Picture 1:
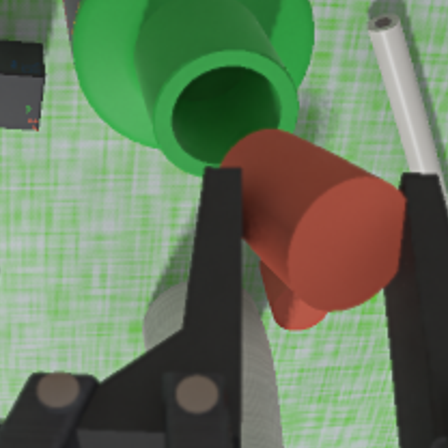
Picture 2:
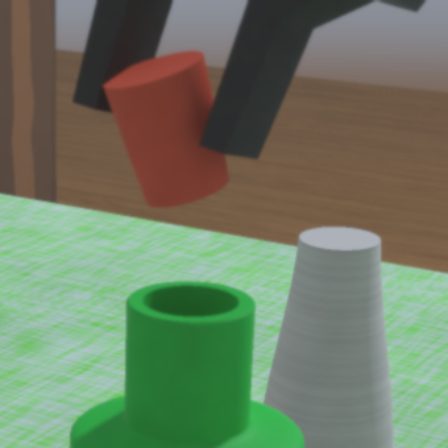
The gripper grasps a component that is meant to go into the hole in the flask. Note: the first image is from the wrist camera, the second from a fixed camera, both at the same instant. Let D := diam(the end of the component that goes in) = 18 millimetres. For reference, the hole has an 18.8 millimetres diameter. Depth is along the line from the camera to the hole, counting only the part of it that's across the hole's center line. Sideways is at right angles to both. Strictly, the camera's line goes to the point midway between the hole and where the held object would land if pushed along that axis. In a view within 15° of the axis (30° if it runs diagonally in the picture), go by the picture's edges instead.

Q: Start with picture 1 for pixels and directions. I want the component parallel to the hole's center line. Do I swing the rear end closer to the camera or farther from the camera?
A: farther

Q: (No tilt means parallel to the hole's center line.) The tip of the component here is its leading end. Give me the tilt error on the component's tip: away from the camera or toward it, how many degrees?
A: Away from the camera, 3°
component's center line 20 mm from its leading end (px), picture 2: (158, 89)

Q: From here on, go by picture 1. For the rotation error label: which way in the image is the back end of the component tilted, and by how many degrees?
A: Right, 17°

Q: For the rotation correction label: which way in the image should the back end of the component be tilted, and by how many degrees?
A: Left, 17°
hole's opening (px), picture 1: (227, 116)
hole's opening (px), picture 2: (190, 300)

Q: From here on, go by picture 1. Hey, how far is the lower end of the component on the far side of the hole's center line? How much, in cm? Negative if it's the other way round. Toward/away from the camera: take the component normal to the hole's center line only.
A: -0.05
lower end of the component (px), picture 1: (264, 180)
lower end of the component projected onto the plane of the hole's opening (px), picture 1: (232, 110)
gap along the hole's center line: 2.22 cm
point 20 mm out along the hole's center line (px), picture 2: (194, 201)
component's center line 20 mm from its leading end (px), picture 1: (335, 234)
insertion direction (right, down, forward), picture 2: [0.01, 0.92, 0.38]
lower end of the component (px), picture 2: (187, 190)
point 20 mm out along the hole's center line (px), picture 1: (254, 179)
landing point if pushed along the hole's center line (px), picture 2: (184, 301)
